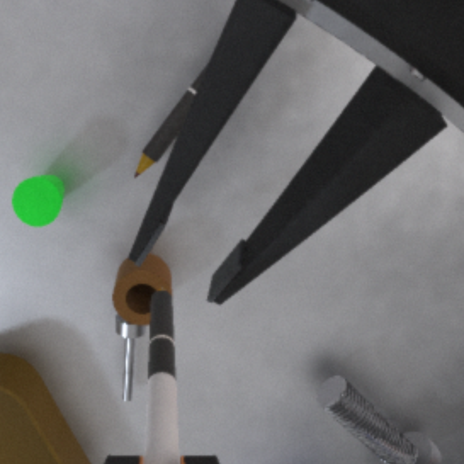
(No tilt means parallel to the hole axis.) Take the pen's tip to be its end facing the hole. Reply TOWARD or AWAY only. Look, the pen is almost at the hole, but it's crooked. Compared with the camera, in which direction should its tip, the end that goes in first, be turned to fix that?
AWAY
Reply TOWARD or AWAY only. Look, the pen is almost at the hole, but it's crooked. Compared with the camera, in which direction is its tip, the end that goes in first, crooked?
TOWARD
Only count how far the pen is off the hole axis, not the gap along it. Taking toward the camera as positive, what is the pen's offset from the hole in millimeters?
10.6 mm
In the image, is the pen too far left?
No
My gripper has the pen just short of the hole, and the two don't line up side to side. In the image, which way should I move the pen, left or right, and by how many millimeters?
Left, 8.1 mm
